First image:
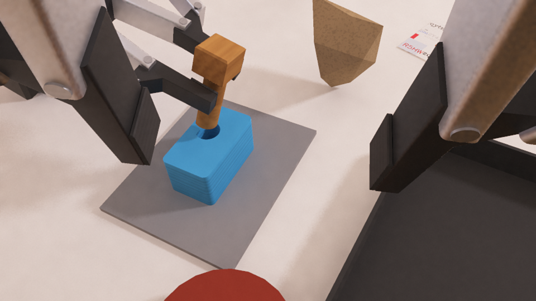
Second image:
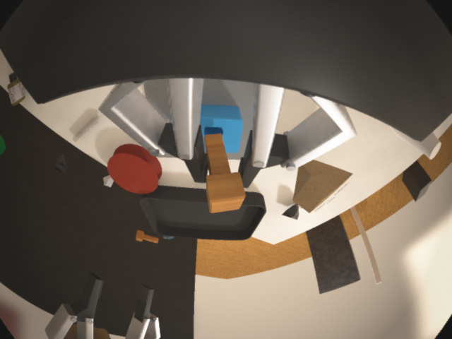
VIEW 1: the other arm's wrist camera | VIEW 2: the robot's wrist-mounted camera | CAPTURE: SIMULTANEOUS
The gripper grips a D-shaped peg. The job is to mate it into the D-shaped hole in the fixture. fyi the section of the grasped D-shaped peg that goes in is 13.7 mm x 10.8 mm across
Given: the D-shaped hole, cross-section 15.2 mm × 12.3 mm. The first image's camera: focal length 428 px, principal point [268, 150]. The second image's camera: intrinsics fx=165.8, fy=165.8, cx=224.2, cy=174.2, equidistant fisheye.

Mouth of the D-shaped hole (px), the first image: [207, 130]
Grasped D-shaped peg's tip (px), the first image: [206, 121]
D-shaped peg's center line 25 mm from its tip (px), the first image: [212, 88]
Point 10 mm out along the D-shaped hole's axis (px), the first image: [205, 118]
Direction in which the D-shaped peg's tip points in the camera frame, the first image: [-0.25, 0.67, 0.70]
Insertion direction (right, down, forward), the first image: [0.04, 0.65, 0.76]
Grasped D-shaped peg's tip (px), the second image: [213, 137]
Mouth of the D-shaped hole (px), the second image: [213, 132]
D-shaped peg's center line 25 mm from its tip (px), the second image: [218, 165]
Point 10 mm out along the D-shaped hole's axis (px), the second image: [212, 139]
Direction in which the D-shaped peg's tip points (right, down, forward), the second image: [-0.18, -0.85, 0.50]
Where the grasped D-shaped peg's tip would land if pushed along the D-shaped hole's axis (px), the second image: [213, 132]
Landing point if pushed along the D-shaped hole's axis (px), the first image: [208, 130]
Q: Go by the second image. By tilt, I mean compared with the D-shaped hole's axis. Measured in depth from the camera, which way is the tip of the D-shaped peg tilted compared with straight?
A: Toward the camera
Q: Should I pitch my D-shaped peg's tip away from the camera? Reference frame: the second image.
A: Yes.
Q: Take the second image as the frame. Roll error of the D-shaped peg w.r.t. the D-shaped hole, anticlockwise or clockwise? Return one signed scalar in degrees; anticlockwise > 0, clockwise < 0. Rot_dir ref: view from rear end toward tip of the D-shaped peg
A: 0
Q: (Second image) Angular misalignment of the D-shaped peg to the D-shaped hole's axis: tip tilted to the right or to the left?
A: Left
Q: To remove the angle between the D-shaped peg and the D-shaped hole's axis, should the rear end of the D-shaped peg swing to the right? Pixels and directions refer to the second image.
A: No
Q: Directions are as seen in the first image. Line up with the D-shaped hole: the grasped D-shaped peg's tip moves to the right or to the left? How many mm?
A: 0.2 mm left
